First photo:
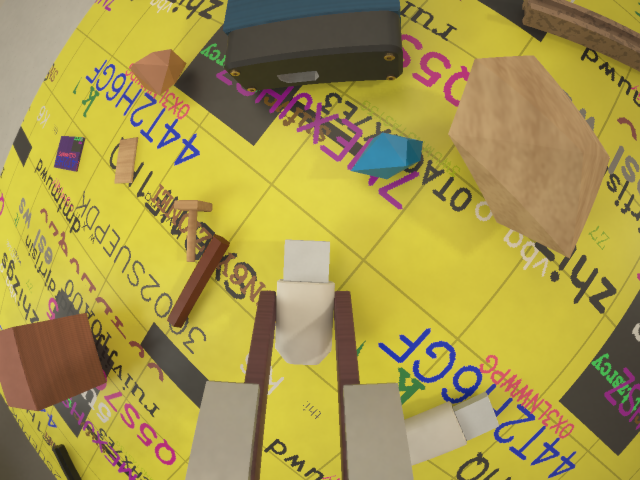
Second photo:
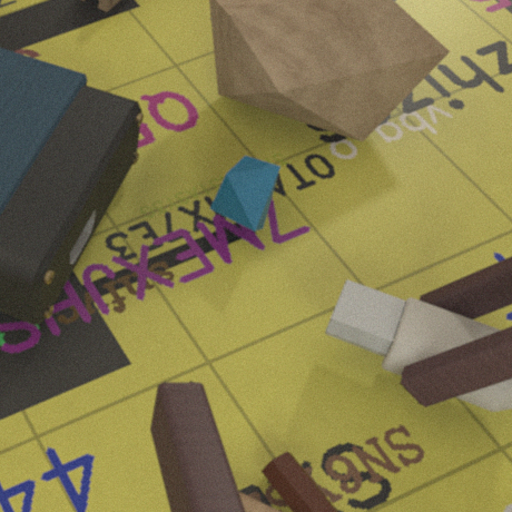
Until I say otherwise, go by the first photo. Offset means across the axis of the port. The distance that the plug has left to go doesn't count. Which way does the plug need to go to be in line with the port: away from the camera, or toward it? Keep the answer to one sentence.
It needs to go away from the camera.
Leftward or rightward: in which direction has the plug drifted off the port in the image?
Rightward
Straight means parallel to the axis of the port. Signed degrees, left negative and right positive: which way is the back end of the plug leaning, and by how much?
-2°
